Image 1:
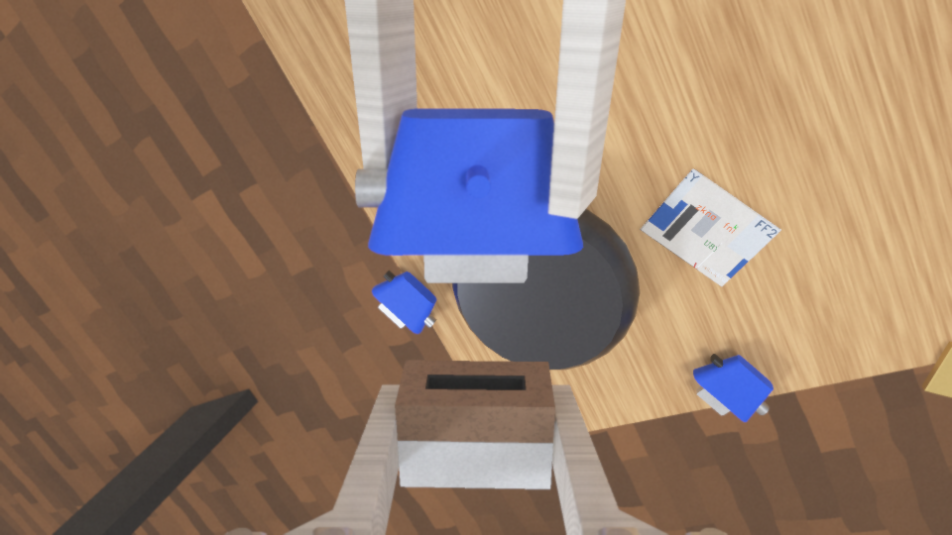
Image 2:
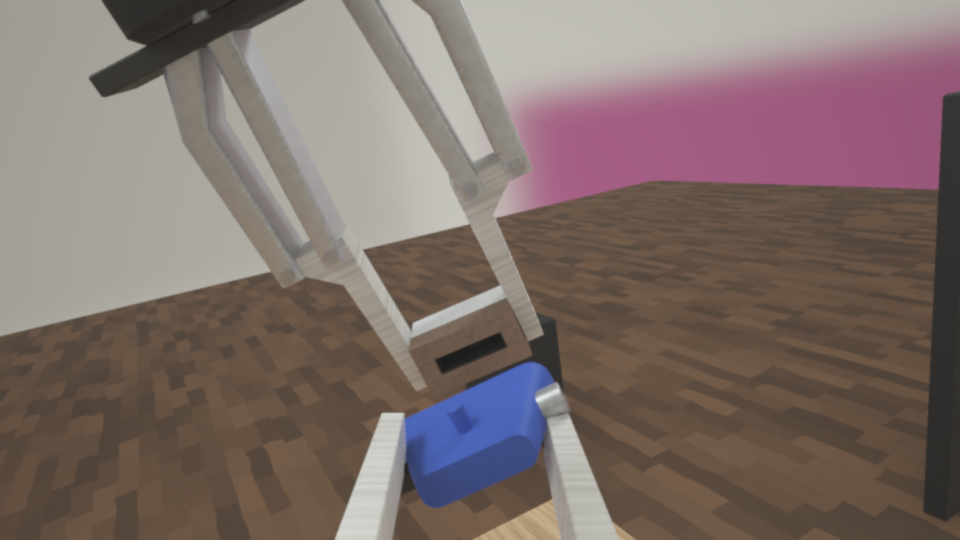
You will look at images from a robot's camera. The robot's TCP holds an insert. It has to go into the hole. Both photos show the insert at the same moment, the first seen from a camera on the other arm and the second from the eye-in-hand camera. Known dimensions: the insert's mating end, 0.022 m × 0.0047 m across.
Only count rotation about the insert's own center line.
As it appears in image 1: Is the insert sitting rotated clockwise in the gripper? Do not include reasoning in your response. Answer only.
No
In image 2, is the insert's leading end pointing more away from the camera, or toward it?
Away
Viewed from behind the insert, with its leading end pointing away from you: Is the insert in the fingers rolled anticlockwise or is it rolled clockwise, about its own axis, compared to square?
Anticlockwise
